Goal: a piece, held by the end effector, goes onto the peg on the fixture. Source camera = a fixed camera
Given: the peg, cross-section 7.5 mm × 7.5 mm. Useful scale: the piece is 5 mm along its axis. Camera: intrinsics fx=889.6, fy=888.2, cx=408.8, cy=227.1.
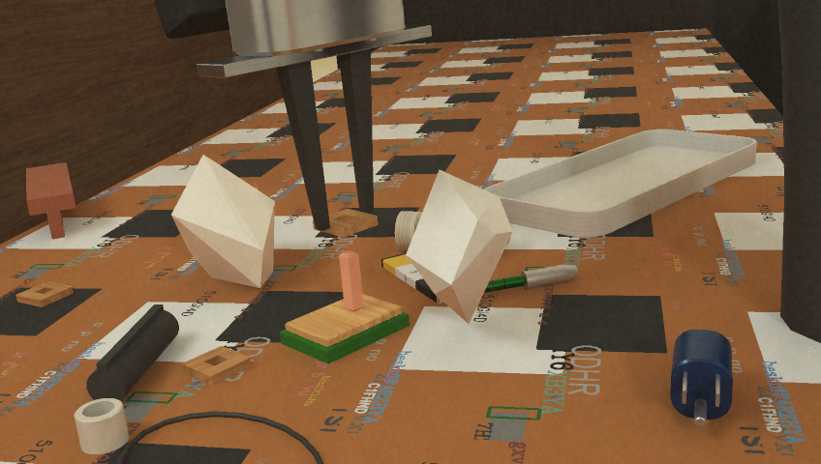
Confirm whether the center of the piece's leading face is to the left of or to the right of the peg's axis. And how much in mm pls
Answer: 0.1 mm left
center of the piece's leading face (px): x=345, y=227
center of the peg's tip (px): x=348, y=252
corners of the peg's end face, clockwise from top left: x=342, y=252, x=348, y=250, x=354, y=251, x=348, y=254
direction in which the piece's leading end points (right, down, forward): [0.07, 0.95, 0.31]
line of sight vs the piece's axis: 72.4°
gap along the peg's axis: 14.1 mm
